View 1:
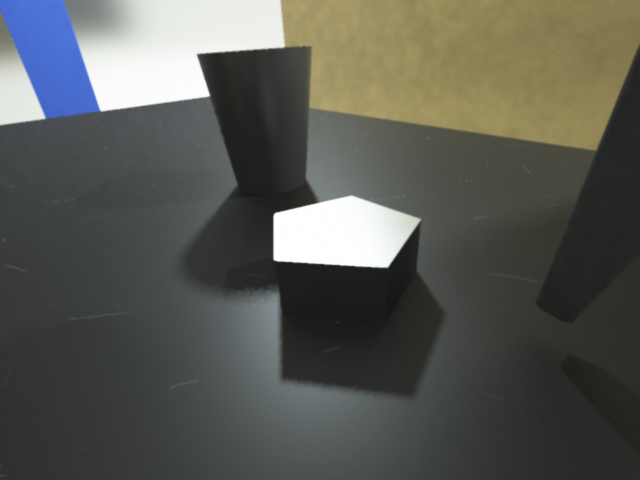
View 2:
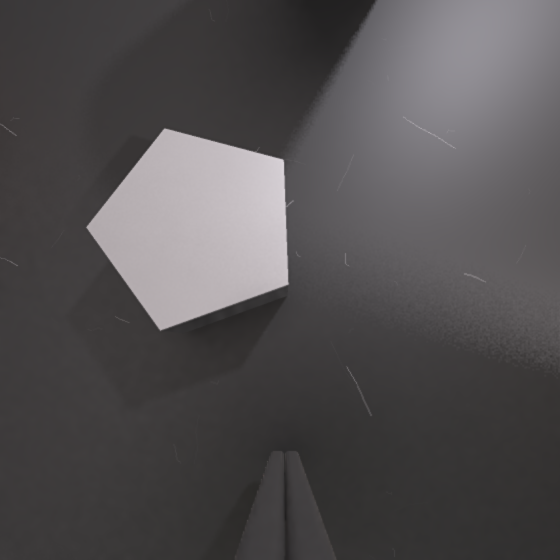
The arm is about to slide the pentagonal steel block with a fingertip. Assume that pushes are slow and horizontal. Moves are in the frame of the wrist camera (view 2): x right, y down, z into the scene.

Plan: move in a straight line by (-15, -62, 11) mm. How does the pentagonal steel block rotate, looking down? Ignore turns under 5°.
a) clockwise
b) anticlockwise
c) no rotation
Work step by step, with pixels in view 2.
The push goes from (284, 467) to (241, 280).
In view 2, it goes mostly up.
The center of mass is at (205, 235).
The push's line passes right of the center of mass.
Pushing up, right of the center of mass, turns it counterclockwise.
Answer: b
